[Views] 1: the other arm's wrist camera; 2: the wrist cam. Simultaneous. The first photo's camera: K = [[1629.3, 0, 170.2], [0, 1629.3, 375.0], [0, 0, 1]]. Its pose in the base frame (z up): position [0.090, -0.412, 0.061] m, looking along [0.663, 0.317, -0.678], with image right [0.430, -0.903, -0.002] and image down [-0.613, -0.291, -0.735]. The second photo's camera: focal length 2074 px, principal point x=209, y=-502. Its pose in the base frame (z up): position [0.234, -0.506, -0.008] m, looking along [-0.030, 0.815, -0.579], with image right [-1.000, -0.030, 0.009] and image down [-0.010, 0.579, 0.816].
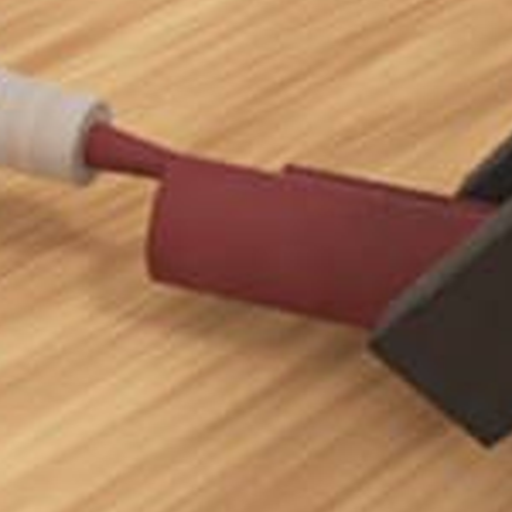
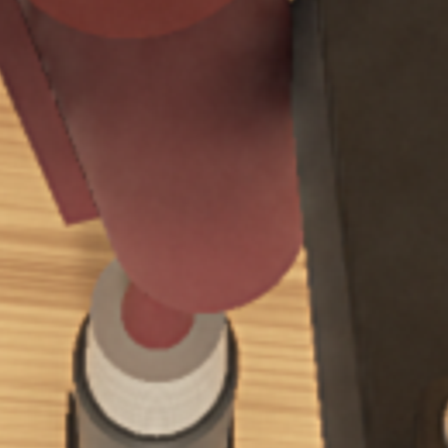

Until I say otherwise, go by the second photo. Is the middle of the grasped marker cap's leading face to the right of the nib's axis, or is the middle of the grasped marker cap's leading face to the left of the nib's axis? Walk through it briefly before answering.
Leading end at x=207, y=207, nib at x=159, y=273
Gap along the axis ≈ 0.9 mm
Pushed straight on, it lands at x=207, y=211
Its miss has a component of 43.8 px right
Scale that way ≈ 13.16 px/mm
Offset = 43.8 / 13.16 = 3.3 mm
So: Right
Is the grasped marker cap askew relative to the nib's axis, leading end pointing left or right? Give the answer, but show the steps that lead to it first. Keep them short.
Leading end at x=207, y=207
30 mm back along its center line: x=175, y=69
If it were straight, that would be at x=221, y=68
The difference has a component of 45.8 px left
At about 15.5 px/mm, that's 45.8 / 15.5 = 3.0 mm
Its rear end leans asin(3.0 / 30) = 6° that way, so its leading end points right
So: Right
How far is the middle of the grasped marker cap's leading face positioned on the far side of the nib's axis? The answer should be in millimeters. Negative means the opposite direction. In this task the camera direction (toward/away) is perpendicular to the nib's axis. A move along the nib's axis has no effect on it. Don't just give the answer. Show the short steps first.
The second photo: leading end at x=207, y=207, nib at x=159, y=273
The first photo: leading end at x=167, y=217, nib at x=173, y=167
Let g be the gap along the axis, d the offset away from the second photo's camera, and s the offset to the right in the second photo
s ≈ 3.3 mm
In the second photo it looks 4.8 mm out along the axis: 0.26 g + 0.97 d - 0.04 s = 4.8
In the first photo it looks 0.8 mm out along the axis: 0.94 g + 0.2 d - 0.29 s = 0.8
Solving: g = 0.8 mm, d = 4.9 mm
So: 4.9
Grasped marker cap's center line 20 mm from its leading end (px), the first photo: x=330, y=253
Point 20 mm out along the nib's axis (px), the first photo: x=332, y=211
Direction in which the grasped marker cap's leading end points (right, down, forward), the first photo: [-0.94, -0.23, 0.25]
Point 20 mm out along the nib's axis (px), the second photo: x=162, y=192
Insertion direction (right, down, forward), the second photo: [-0.03, 0.58, 0.82]
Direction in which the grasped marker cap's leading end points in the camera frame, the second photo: [0.07, 0.58, 0.81]
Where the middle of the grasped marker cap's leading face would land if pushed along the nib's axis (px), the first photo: x=160, y=215
